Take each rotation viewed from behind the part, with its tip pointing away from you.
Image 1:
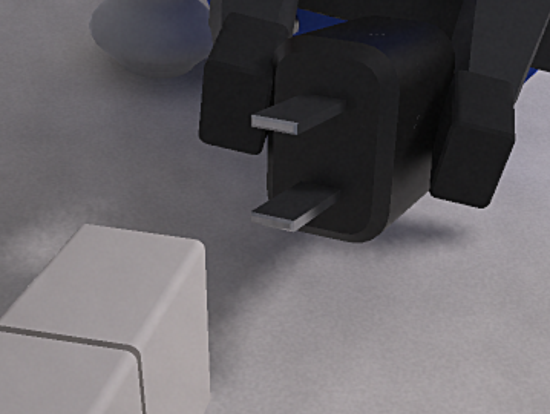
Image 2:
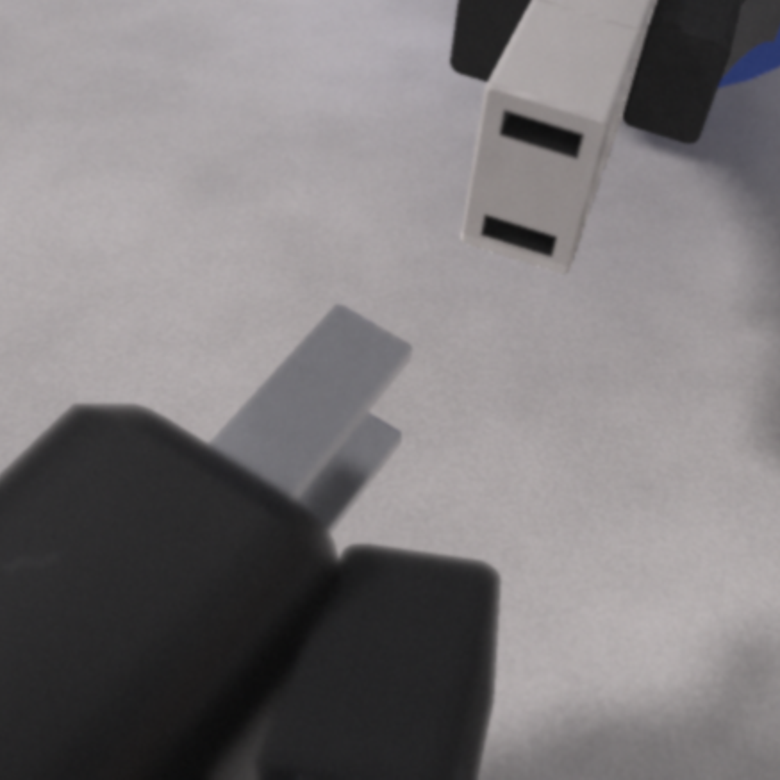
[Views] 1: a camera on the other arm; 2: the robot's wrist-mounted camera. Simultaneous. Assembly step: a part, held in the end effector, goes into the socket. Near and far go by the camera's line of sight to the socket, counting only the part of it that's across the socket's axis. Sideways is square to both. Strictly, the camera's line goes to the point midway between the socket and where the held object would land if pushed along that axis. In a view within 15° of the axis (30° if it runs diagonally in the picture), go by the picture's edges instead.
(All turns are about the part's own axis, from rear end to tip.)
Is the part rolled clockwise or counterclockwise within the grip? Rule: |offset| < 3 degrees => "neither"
clockwise

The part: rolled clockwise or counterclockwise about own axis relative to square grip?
clockwise
